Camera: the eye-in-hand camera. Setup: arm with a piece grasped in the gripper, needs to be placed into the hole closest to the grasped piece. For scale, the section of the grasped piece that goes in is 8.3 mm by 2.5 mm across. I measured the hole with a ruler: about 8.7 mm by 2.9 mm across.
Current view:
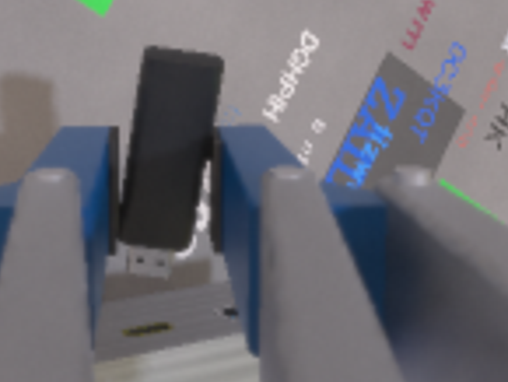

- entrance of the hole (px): (147, 329)
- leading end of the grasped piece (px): (147, 272)
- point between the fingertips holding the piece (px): (163, 178)
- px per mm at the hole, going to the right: 5.5
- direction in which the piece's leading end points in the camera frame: [-0.14, 0.89, 0.43]
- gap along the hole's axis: 10.8 mm
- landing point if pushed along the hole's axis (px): (148, 329)
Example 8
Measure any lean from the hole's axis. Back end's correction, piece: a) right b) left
b
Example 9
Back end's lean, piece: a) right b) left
a
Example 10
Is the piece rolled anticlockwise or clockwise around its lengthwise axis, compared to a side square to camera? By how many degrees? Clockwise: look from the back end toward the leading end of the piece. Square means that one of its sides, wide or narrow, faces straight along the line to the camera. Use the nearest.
Unclear from this view: probably between 20° clockwise and 16° anticlockwise. I'd look again from closer, or from another side.
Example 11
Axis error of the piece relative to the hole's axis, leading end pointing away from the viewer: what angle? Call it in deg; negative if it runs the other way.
17
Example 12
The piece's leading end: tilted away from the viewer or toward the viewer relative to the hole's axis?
away
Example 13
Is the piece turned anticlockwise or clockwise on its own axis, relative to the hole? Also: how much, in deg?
Hard to tell from this view: somewhere between 45° clockwise and 9° clockwise. A closer look or another angle would help.
